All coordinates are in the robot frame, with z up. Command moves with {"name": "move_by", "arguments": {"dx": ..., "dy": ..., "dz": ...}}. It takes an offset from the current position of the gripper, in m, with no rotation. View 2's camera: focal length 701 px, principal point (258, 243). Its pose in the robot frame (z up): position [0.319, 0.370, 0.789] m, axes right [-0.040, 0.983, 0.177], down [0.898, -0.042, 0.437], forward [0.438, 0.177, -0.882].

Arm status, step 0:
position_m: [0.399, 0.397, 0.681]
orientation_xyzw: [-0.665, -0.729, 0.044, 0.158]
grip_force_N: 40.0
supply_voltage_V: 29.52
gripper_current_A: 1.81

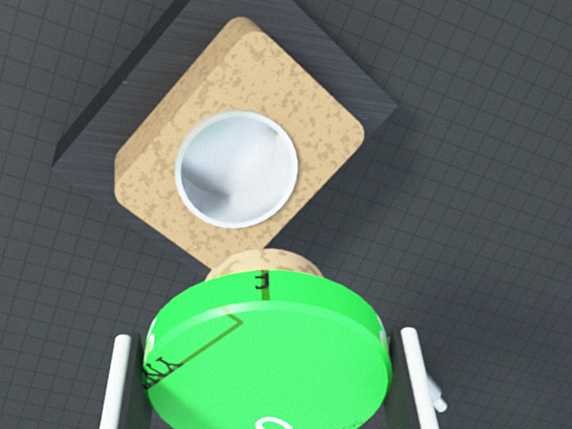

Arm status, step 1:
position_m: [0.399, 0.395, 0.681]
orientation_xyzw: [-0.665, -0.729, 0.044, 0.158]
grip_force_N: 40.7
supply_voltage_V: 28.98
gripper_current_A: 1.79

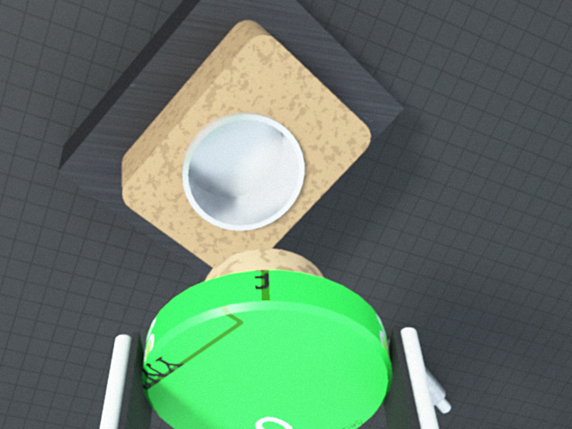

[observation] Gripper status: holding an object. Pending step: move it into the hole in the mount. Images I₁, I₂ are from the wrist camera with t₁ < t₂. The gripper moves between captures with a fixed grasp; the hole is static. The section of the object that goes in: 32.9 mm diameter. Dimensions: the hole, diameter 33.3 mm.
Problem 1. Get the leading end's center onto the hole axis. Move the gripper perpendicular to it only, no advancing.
{"name": "move_by", "arguments": {"dx": -0.001, "dy": 0.007, "dz": 0.000}}
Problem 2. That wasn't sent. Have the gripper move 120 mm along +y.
{"name": "move_by", "arguments": {"dx": 0.000, "dy": 0.120, "dz": 0.000}}
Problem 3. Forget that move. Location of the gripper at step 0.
[0.399, 0.397, 0.681]
